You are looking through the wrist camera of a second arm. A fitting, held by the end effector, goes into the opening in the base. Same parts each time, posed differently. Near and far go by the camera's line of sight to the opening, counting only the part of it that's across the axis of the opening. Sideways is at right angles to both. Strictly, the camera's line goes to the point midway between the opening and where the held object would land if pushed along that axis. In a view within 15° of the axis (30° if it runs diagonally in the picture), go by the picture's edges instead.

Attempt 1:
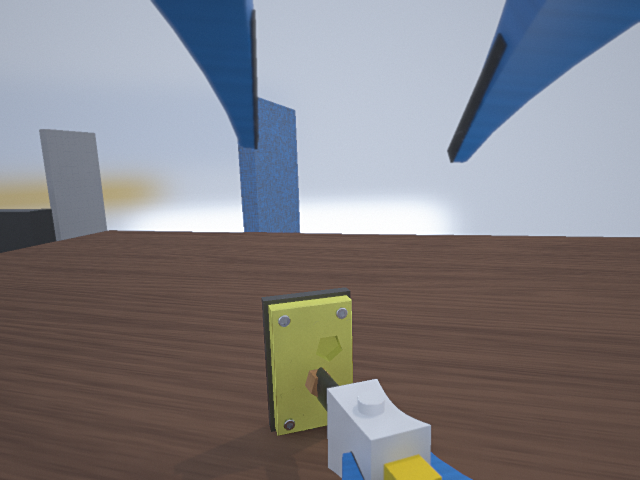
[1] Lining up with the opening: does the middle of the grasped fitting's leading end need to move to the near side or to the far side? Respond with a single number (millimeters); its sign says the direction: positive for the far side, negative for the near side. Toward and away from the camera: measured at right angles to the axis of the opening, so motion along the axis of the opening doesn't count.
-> -5
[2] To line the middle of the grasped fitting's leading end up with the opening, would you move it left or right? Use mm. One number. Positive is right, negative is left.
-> 13
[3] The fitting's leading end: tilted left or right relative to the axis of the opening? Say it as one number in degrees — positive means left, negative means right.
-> 6
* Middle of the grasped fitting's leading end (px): (316, 378)
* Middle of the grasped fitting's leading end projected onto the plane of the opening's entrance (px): (312, 372)
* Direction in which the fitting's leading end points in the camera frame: [-0.36, -0.11, 0.93]

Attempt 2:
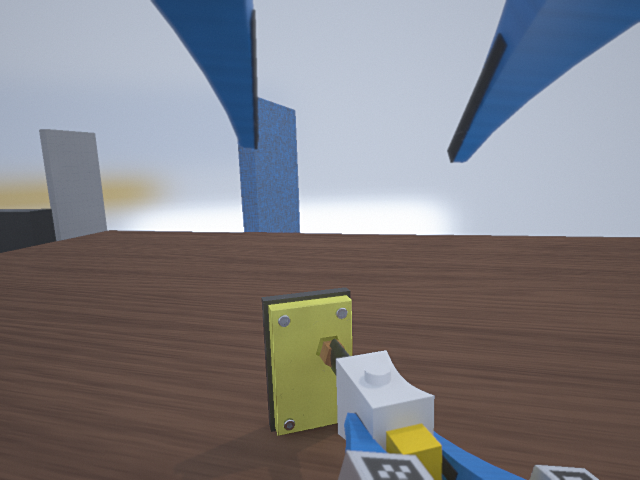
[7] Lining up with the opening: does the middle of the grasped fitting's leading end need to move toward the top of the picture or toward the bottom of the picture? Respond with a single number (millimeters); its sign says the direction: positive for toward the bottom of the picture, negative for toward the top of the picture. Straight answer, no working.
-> 0
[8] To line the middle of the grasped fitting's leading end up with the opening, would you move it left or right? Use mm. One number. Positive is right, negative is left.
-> 0
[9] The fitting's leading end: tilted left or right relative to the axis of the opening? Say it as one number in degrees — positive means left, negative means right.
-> 0
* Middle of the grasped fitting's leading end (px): (330, 349)
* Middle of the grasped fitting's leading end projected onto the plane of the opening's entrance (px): (329, 347)
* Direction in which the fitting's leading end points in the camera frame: [-0.28, -0.16, 0.95]

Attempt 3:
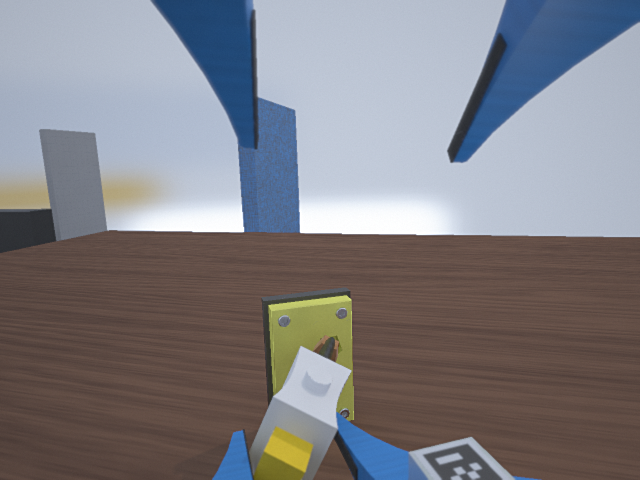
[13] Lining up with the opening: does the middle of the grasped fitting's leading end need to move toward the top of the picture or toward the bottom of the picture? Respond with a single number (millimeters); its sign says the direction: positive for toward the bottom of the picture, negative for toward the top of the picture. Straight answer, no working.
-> 3
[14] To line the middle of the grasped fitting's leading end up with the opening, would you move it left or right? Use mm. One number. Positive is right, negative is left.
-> 2
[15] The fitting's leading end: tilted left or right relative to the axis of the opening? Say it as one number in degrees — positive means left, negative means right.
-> -27
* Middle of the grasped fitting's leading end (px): (328, 346)
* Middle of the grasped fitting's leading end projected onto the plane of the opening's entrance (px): (325, 342)
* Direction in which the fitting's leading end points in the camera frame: [0.19, -0.19, 0.96]

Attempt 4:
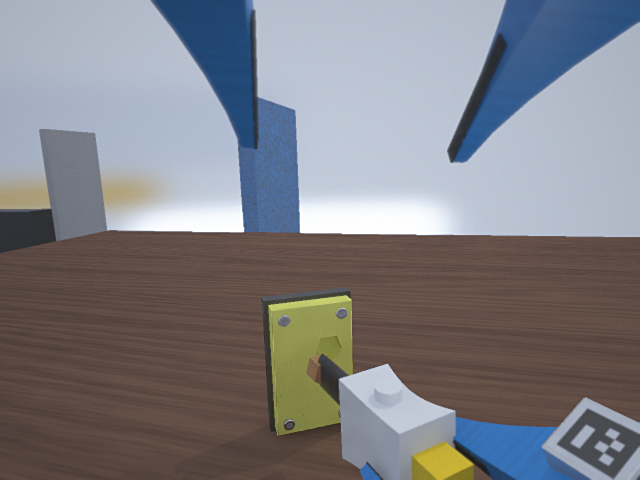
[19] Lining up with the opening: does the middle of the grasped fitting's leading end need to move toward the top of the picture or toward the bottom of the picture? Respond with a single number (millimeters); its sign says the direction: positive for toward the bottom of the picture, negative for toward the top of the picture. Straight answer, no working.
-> -2
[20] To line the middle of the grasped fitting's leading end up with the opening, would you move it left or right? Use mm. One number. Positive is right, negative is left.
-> 9
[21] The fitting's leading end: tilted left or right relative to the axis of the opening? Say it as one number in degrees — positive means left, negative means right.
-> 10
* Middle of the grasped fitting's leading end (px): (317, 365)
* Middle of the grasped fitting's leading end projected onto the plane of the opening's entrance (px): (310, 353)
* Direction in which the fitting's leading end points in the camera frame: [-0.45, -0.15, 0.88]

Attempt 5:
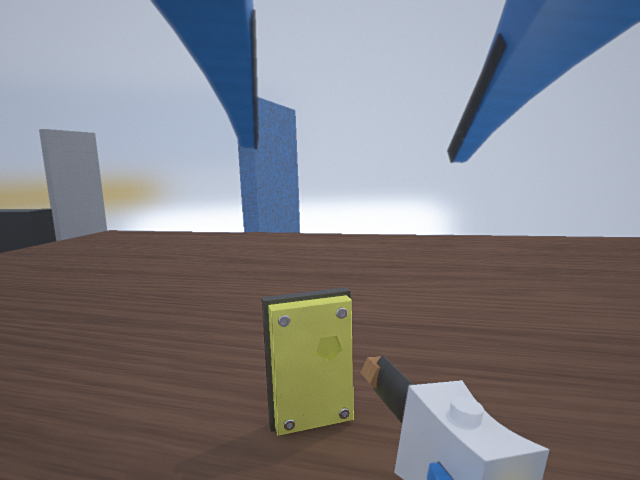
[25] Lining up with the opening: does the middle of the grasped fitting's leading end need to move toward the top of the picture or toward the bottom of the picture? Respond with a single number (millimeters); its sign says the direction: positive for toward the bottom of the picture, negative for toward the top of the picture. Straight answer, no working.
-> 4
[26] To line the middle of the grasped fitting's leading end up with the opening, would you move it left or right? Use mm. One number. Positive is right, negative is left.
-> -9
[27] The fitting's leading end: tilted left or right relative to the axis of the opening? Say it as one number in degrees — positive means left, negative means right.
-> 4
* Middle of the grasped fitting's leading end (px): (373, 367)
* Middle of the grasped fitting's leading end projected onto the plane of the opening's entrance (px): (347, 338)
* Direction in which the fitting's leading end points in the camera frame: [-0.34, -0.21, 0.92]
